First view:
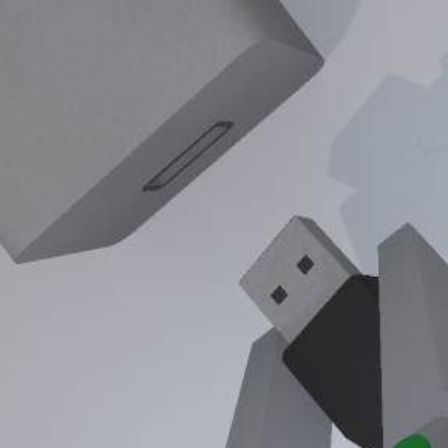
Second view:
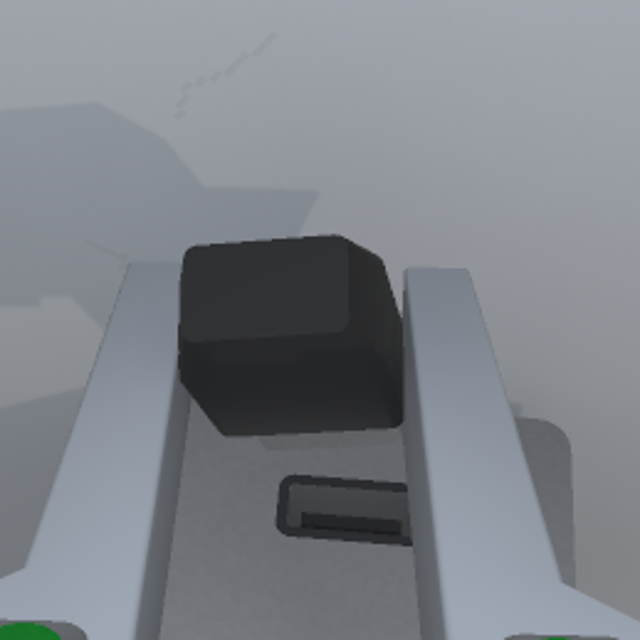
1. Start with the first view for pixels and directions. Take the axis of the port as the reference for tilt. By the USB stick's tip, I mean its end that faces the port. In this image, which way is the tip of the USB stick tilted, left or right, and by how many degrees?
Left, 4 degrees
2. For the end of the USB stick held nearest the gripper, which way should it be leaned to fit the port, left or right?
left
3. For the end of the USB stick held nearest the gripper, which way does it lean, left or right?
right
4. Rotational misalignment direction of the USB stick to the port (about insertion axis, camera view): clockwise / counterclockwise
counterclockwise
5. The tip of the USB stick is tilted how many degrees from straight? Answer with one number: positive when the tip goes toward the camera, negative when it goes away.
-19°
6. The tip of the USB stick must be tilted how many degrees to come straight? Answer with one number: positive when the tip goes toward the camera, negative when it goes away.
+19°
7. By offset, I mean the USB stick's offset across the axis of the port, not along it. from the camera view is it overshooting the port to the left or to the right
to the right
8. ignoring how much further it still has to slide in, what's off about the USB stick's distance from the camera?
it's too close
